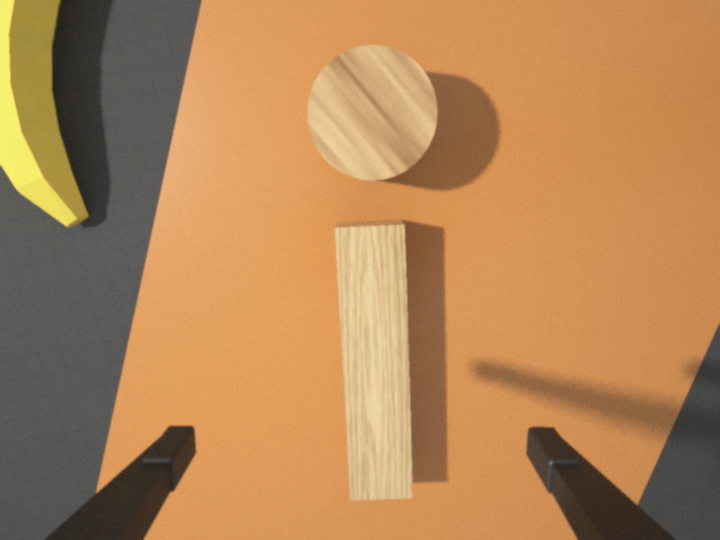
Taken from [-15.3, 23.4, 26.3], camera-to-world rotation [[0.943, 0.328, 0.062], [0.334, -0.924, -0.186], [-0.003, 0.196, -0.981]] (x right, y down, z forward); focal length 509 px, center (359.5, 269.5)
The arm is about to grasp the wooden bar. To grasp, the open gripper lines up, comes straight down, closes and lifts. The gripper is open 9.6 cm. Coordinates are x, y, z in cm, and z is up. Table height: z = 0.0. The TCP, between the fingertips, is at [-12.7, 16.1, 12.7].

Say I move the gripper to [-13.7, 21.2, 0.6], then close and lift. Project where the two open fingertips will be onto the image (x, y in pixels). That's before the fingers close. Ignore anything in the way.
[281, 222] and [471, 223]

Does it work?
Yes.

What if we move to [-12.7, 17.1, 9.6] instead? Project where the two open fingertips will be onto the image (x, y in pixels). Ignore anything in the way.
[232, 368] and [508, 369]

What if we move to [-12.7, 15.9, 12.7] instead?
[193, 447] and [522, 448]

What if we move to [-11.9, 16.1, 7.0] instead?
[262, 372] and [501, 372]
